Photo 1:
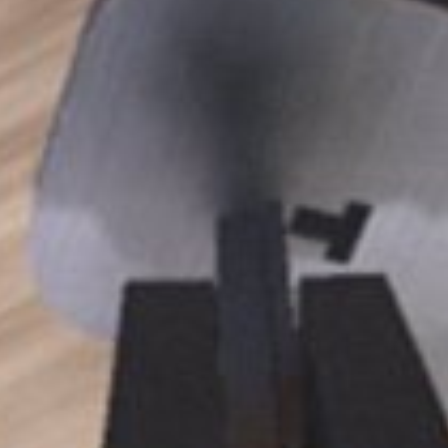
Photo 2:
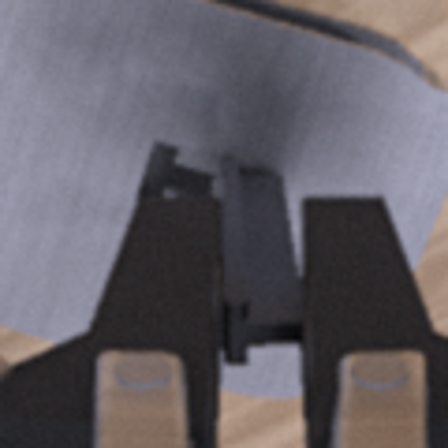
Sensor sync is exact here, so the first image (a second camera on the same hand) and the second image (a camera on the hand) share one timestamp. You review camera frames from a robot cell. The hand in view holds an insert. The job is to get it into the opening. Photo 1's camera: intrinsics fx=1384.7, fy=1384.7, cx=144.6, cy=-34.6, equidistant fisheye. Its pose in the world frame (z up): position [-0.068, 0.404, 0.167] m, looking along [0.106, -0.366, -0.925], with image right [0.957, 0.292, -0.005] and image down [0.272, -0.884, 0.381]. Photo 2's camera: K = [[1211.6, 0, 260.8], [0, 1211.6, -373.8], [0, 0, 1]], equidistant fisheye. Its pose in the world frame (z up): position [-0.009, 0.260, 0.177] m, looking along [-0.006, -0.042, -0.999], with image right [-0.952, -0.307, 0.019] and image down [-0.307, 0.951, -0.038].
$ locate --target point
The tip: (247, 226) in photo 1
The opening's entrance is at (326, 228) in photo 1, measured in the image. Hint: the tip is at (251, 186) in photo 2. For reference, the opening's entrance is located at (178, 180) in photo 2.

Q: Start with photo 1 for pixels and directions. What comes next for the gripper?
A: Swing the insert's tail end 2° nearer to the camera, pivoting on its tip. Twist it 18° clockwise, as seen from its tail end. Shift the insert 9.1 mm to the right and 2.2 mm further from the camera. Then guide it straight in.
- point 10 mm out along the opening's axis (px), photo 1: (336, 276)
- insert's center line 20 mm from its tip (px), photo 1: (254, 335)
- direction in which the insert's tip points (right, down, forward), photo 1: [0.03, -0.42, 0.91]
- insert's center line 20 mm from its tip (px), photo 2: (257, 249)
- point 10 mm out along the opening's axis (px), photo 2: (174, 212)
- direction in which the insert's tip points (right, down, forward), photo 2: [-0.04, 0.08, 1.00]
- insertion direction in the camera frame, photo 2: [-0.02, 0.04, 1.00]
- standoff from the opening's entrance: 0.3 mm
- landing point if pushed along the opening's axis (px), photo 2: (251, 185)
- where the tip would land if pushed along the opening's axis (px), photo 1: (247, 225)
